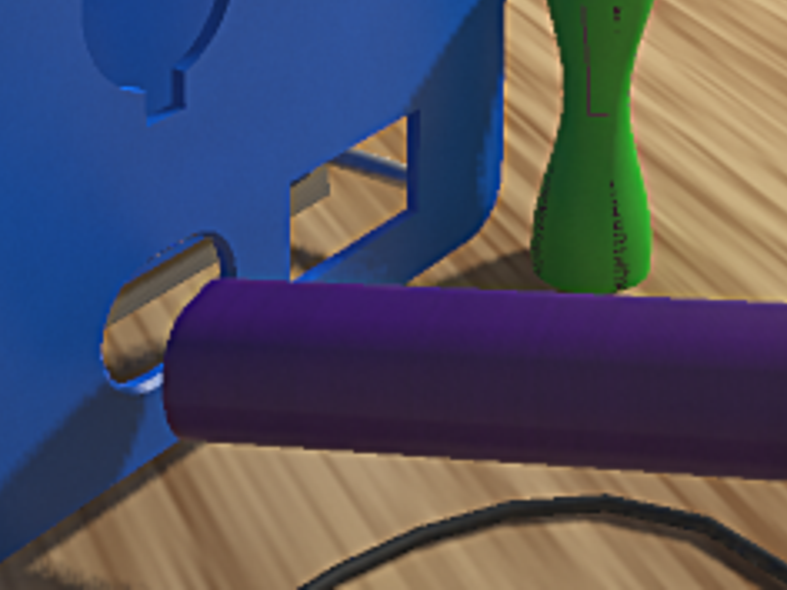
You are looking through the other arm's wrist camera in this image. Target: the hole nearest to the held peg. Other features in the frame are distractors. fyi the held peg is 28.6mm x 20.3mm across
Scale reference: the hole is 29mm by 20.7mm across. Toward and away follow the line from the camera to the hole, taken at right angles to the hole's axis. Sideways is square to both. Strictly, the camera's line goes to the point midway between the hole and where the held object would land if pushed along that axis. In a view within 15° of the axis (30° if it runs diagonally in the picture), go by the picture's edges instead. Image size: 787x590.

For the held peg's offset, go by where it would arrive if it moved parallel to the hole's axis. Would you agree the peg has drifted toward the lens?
Yes

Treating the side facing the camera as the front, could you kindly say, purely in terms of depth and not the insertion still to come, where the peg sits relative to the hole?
In front of it

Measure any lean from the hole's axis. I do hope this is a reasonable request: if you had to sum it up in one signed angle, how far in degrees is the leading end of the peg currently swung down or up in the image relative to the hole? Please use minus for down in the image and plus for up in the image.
-17°

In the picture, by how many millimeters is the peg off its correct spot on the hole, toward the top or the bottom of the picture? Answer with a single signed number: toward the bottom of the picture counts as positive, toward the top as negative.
+5 mm

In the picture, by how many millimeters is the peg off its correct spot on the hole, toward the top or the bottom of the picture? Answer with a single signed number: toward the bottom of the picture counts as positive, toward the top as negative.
+5 mm

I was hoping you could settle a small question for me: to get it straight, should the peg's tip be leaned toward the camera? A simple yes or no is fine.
No

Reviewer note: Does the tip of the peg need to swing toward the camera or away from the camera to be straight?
The tip needs to swing 10° away from the camera.

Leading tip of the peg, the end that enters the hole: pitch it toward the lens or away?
Away
